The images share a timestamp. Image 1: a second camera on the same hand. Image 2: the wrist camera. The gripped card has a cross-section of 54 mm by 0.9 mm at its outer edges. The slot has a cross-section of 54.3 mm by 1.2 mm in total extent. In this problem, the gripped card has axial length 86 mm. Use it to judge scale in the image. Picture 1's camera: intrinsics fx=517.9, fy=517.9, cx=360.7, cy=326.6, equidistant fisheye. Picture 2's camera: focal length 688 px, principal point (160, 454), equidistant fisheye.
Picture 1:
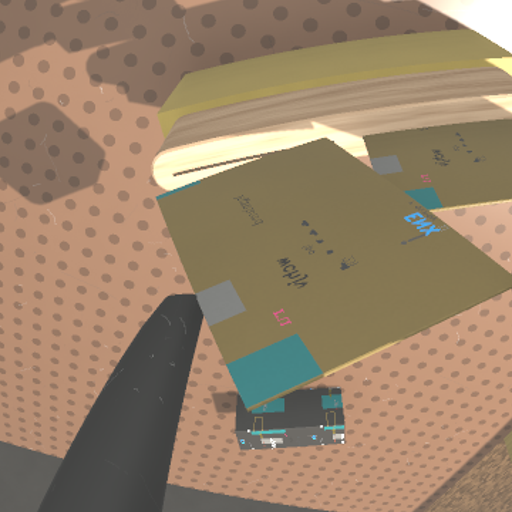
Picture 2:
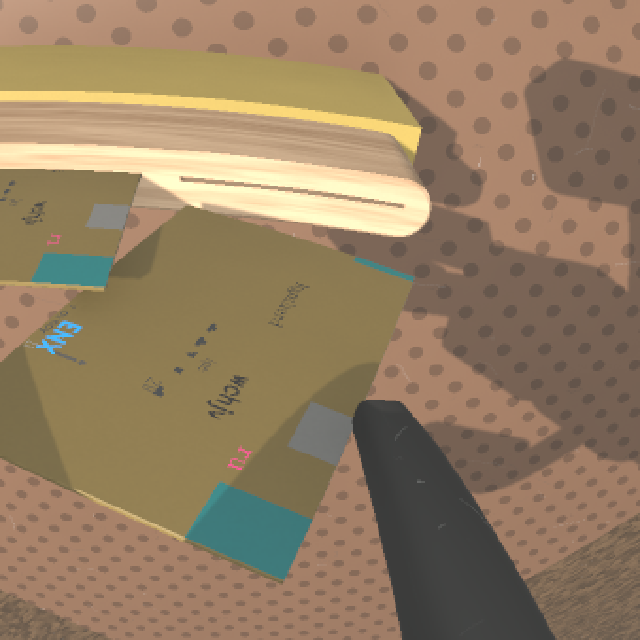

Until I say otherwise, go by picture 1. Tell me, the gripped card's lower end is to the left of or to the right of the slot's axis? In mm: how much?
2.1 mm left

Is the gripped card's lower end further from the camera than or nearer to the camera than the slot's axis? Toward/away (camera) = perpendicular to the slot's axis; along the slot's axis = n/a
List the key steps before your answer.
Picture 1: tip at (242, 165), slot at (251, 157)
Picture 2: tip at (297, 238), slot at (294, 190)
Let g be the gap along the axis, d the offset away from picture 1's camera, and s the offset to the right in picture 1
s ≈ -2.1 mm
In picture 1 it looks 2.6 mm out along the axis: 0.41 g + 0.91 d + 0.01 s = 2.6
In picture 2 it looks 10.7 mm out along the axis: 0.41 g - 0.7 d - 0.58 s = 10.7
Solving: g = 15.9 mm, d = -4.3 mm
Final answer: Nearer

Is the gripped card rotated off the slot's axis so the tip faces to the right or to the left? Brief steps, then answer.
Tip at (242, 165)
50 mm back along its center line: (310, 241)
If it were straight, that would be at (225, 263)
The difference has a component of 80.8 px to the right
At about 4.65 px/mm, that's 80.8 / 4.65 = 17.4 mm
Its rear end leans asin(17.4 / 50) = 20° that way, so its tip points to the left
Final answer: Left

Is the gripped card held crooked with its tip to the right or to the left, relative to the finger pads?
Left

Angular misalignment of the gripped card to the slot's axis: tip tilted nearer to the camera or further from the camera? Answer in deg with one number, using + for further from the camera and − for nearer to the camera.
8

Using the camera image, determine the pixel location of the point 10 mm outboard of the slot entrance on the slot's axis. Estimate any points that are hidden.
(248, 170)

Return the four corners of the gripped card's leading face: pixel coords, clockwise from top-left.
(159, 194), (321, 137), (321, 140), (160, 197)

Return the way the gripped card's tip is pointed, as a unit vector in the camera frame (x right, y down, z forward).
[-0.47, -0.58, 0.67]

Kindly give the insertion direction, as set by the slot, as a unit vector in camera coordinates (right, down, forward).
[-0.11, -0.67, 0.73]

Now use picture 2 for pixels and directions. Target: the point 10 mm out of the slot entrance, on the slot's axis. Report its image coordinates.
(297, 208)

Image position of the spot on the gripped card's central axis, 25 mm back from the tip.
(258, 287)

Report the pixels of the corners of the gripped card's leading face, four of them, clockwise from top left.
(192, 206), (408, 274), (407, 278), (192, 209)

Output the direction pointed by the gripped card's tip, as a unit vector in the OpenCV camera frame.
[0.46, -0.62, 0.64]

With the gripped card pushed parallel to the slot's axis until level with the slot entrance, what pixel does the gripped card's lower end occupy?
(293, 208)

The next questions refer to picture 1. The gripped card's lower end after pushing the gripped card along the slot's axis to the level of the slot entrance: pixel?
(247, 144)
